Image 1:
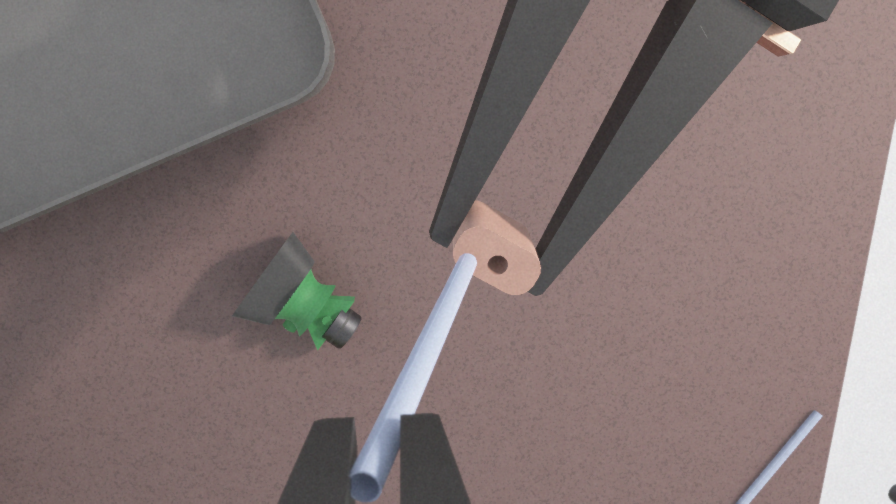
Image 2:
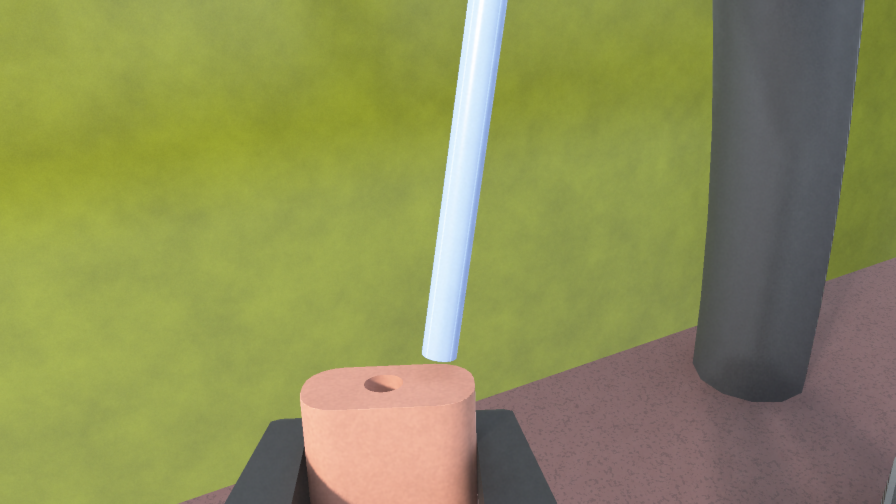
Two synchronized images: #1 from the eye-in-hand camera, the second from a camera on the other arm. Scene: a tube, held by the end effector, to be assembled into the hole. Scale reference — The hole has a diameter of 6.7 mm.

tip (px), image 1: (467, 262)
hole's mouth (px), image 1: (497, 265)
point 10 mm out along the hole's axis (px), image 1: (499, 276)
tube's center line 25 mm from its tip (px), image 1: (454, 289)
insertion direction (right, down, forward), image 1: [0.00, -0.34, 0.94]
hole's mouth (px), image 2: (383, 383)
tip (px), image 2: (439, 355)
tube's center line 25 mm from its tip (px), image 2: (458, 213)
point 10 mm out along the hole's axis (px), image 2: (380, 328)
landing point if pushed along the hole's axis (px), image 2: (439, 373)
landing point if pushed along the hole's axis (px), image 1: (467, 258)

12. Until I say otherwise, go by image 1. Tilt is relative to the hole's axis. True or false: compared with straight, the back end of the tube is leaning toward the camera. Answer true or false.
true

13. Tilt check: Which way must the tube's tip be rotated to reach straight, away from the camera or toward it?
The tip must be rotated 3.4° toward the camera.

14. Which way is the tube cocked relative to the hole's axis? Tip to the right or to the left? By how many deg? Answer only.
right, 9.5 deg

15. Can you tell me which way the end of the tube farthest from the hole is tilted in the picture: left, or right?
Left

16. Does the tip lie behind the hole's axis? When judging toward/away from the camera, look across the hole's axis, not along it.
no

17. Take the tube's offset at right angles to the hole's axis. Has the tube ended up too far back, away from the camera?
No

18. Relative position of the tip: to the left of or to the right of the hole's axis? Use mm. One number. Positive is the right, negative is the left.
-9.5

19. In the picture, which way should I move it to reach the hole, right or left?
right

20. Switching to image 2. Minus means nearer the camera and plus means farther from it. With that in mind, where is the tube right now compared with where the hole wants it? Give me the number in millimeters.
+2.7 mm
